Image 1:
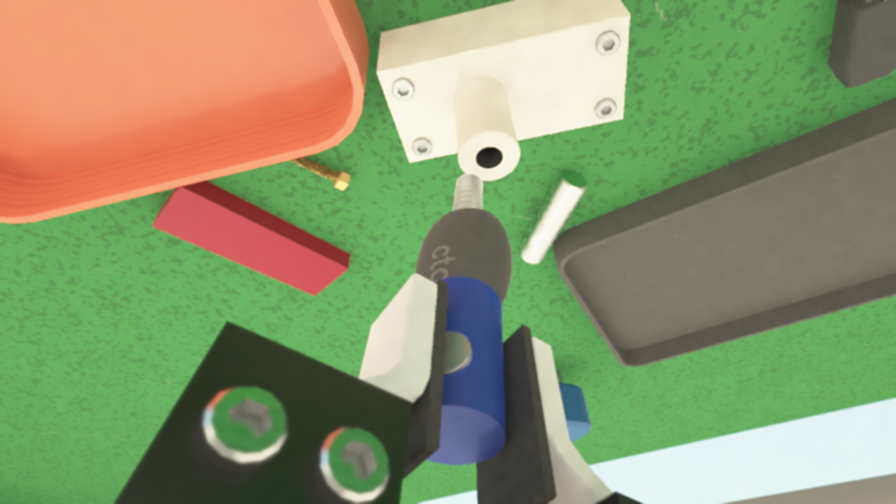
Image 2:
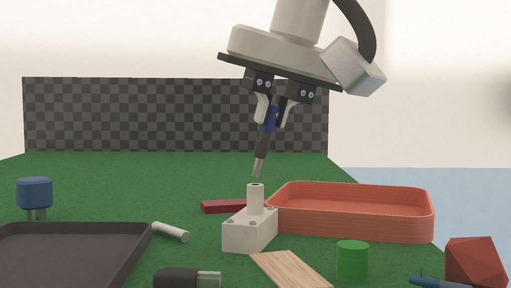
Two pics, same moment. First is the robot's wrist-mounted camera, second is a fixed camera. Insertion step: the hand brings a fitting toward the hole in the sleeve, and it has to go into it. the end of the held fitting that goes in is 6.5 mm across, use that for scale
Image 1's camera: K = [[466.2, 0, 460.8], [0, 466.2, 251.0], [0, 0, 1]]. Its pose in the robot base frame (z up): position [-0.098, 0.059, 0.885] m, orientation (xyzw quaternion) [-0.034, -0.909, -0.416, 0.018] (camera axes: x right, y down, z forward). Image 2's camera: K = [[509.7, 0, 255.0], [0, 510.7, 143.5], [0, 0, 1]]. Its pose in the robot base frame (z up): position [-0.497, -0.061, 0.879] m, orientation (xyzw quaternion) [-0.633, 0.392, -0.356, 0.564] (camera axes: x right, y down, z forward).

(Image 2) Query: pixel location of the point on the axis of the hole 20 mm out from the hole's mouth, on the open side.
[255, 161]

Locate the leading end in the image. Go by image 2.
[255, 176]

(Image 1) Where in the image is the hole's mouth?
[489, 157]

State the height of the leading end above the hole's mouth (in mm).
5.7 mm

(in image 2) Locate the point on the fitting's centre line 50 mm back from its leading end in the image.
[268, 121]

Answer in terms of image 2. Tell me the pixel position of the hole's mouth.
[255, 184]

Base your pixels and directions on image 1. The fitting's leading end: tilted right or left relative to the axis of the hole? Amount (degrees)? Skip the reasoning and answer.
Right, 4.7 degrees

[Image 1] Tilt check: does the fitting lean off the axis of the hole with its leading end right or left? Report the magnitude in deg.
Right, 4.7 degrees

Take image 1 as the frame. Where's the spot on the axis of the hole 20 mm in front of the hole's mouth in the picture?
[498, 216]

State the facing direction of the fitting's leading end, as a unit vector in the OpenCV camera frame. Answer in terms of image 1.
[0.05, -0.61, 0.79]

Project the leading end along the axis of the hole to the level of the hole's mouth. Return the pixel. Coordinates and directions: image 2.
[255, 183]

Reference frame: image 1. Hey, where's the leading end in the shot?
[469, 185]

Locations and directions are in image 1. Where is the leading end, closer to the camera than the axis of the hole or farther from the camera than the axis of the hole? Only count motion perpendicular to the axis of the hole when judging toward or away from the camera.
Farther

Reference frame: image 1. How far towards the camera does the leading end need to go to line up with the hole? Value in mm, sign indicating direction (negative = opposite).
2.5

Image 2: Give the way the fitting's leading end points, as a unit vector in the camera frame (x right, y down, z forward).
[-0.24, 0.97, 0.11]

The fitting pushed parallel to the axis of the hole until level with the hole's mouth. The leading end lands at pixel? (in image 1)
[467, 169]

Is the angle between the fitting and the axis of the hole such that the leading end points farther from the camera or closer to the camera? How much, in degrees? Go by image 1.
Farther, 12.4 degrees

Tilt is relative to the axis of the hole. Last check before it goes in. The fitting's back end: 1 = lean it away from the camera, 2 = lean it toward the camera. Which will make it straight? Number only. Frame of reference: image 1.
1

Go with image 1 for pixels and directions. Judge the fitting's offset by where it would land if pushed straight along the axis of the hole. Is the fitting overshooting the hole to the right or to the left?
left

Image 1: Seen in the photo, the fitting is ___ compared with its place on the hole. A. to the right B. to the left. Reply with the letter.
B

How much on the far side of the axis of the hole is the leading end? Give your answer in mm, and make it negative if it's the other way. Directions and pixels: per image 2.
6.1

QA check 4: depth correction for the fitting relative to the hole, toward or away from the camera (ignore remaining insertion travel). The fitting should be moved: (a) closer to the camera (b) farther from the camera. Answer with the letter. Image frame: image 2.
a
